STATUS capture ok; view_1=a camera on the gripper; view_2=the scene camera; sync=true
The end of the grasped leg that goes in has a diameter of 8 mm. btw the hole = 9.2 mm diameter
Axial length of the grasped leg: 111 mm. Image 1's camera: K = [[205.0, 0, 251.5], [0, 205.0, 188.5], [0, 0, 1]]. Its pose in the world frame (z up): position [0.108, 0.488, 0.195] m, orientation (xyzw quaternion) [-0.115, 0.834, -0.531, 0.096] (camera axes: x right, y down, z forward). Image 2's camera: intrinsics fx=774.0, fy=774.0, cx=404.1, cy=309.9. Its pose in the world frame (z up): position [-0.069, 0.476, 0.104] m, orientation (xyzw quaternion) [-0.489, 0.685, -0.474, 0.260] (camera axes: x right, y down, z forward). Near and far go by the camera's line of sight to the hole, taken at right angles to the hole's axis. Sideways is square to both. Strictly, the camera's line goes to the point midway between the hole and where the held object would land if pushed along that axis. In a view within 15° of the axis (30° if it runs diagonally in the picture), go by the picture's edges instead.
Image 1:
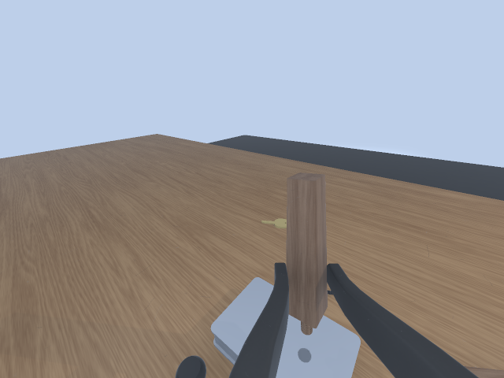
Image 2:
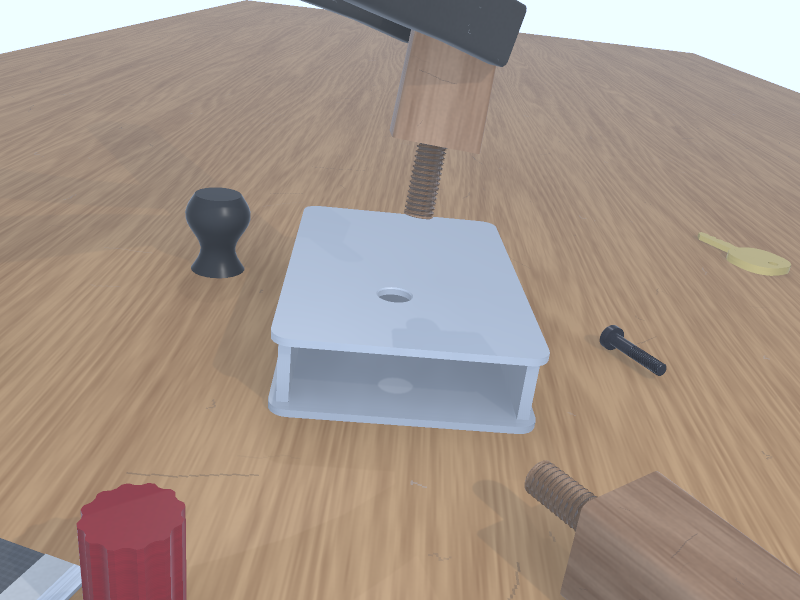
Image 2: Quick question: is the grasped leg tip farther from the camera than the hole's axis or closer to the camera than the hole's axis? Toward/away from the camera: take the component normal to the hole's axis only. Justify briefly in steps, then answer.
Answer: Image 2: bottom at (418, 215), hole at (394, 294)
Image 1: bottom at (306, 330), hole at (304, 354)
Let g be the gap along the axis, d the offset away from image 2's camera, and s the offset to the right in image 2
s ≈ 3.7 mm
In image 2 it looks 20.9 mm out along the axis: 0.92 g + 0.4 d = 20.9
In image 1 it looks -0.4 mm across the axis (right is positive): -0.93 d + 0.38 s = -0.4
Solving: g = 21.9 mm, d = 1.9 mm
So: Farther

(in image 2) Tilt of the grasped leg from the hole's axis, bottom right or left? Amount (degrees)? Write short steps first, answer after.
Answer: Bottom at (418, 215)
30 mm back along its center line: (441, 96)
If it were straight, that would be at (432, 96)
The difference has a component of 9.7 px right
At about 4.11 px/mm, that's 9.7 / 4.11 = 2.4 mm
Its tail end leans asin(2.4 / 30) = 5° that way, so its bottom points left
So: Left, 5°

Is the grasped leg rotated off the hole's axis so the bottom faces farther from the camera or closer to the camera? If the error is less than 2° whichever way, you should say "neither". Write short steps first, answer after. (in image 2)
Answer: If it were straight, the grasped leg would be seen about 72° from end-on
It's seen about 80° from end-on
Its tail end leans 80 - 72 = 8° farther from the camera, so its bottom points closer to the camera
So: Closer

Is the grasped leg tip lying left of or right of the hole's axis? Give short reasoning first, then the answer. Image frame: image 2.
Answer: Bottom at (418, 215), hole at (394, 294)
Gap along the axis ≈ 22.0 mm
Pushed straight in, it lands at (408, 293)
Its miss has a component of 13.7 px right
Scale that way ≈ 3.73 px/mm
Offset = 13.7 / 3.73 = 3.7 mm
So: Right
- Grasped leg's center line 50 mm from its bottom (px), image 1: (306, 270)
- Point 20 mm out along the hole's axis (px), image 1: (306, 338)
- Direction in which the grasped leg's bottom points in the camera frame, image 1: [0.08, 0.96, 0.28]
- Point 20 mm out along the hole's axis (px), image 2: (402, 223)
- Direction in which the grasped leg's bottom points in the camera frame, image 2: [-0.19, 0.94, 0.30]
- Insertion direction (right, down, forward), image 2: [-0.11, 0.90, 0.42]
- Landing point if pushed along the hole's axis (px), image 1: (304, 348)

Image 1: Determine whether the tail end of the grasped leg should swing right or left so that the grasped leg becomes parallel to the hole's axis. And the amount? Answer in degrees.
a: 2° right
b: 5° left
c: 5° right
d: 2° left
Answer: c

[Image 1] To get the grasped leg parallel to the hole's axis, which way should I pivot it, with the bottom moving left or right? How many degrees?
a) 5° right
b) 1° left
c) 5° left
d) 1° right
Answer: c
